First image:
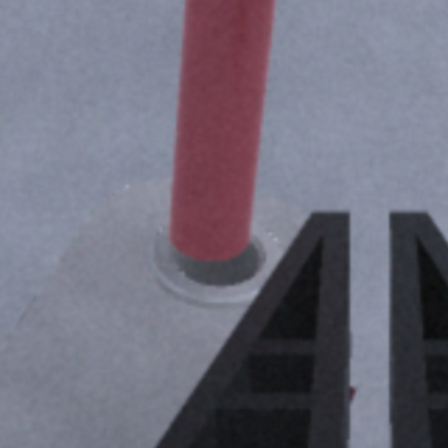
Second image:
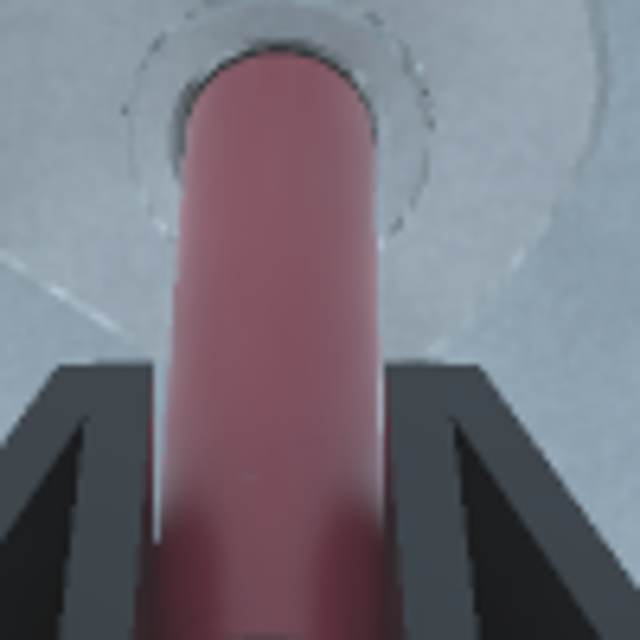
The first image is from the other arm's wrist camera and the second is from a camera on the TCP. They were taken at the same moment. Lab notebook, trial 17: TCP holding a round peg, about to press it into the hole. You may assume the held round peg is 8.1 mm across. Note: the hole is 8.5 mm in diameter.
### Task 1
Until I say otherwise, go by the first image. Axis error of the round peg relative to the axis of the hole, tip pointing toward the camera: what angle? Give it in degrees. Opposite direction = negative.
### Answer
0
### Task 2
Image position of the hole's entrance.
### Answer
(217, 253)
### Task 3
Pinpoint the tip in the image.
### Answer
(209, 233)
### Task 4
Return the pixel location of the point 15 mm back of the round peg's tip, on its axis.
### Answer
(220, 113)
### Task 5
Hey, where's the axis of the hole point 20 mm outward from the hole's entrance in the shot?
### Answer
(230, 93)
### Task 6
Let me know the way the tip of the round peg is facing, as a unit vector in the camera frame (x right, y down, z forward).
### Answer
[-0.12, 0.74, 0.66]
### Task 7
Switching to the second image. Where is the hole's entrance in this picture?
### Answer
(278, 142)
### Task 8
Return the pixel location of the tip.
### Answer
(279, 142)
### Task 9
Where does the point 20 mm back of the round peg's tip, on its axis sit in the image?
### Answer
(275, 322)
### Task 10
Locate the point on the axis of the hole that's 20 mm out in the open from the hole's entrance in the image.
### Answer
(278, 315)
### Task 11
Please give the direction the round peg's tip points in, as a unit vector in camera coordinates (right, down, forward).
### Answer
[0.01, -0.41, 0.91]
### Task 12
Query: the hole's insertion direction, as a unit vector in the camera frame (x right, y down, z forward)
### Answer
[0.00, -0.40, 0.92]
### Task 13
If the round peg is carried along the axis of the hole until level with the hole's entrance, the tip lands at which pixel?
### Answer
(279, 120)
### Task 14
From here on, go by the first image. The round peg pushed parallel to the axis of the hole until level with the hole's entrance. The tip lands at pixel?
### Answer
(207, 254)
